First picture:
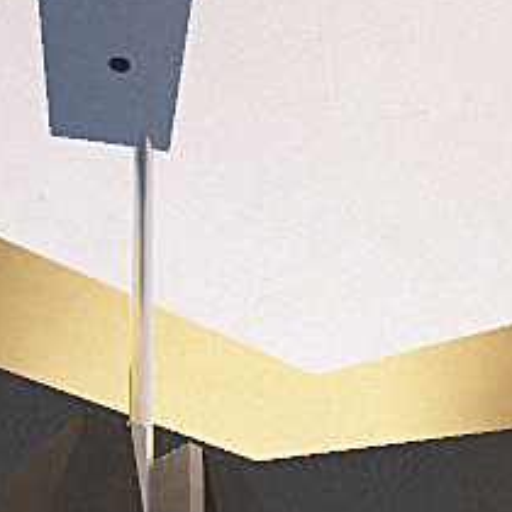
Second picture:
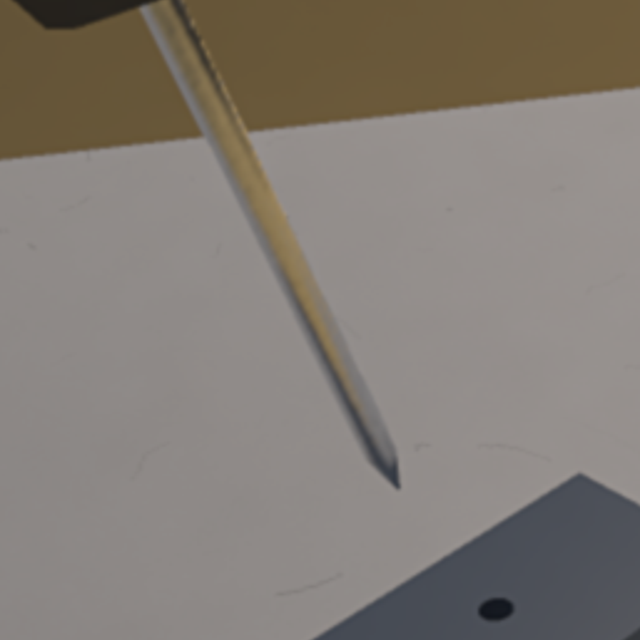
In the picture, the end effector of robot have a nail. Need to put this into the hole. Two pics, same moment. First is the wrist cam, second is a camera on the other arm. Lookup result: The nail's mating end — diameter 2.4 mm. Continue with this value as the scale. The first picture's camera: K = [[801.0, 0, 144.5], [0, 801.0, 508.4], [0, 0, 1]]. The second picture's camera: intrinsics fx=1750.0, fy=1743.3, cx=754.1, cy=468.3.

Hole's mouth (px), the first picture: (119, 64)
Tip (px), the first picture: (143, 132)
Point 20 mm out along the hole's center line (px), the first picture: (100, 210)
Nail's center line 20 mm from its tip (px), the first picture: (142, 270)
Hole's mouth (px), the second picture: (496, 609)
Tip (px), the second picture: (398, 488)
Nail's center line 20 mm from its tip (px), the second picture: (288, 263)
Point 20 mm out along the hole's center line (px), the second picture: (468, 385)
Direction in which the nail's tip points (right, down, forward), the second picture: [0.21, 0.72, 0.66]
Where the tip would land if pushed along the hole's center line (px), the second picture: (418, 613)
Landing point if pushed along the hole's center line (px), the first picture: (154, 45)

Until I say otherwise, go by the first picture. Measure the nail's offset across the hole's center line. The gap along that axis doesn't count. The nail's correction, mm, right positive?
-3.9 mm

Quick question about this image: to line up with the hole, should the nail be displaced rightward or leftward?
It should be displaced leftward.

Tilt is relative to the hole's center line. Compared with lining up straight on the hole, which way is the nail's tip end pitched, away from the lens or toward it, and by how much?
Away from the lens, 13°

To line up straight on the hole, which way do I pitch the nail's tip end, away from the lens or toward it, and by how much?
Toward the lens, 13°

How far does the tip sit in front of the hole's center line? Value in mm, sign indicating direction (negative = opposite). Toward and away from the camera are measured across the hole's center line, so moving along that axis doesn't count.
+4.2

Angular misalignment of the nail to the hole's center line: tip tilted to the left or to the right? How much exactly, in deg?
4° left

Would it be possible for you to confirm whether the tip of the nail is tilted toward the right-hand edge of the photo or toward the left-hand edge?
It is tilted toward the left-hand edge.
